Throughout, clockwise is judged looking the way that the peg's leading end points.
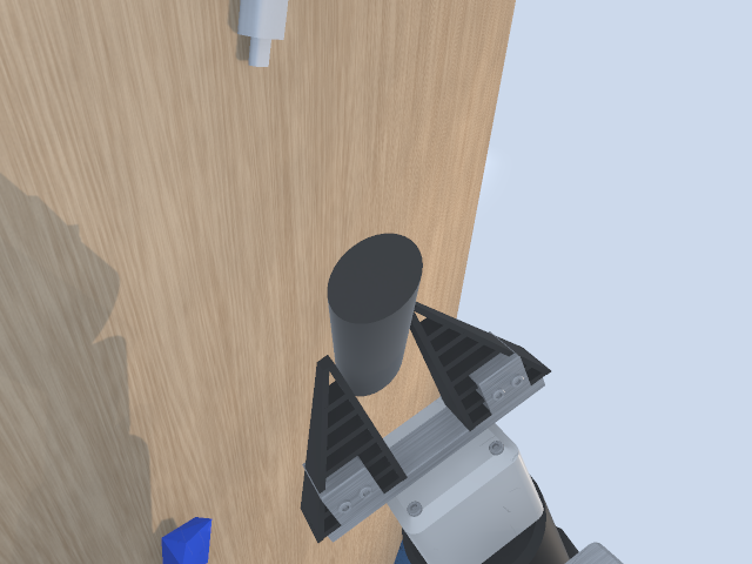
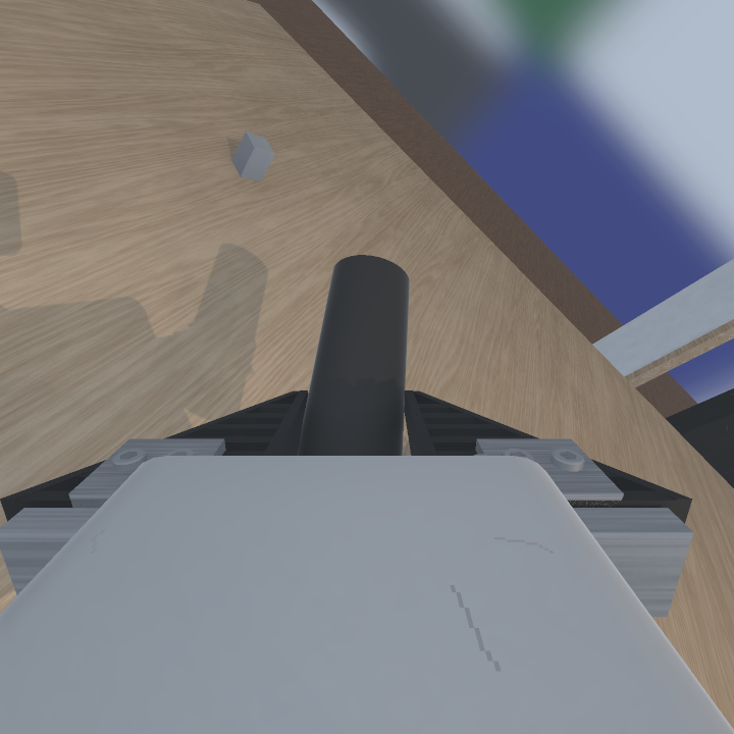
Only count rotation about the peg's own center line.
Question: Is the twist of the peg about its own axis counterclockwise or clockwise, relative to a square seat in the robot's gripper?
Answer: clockwise
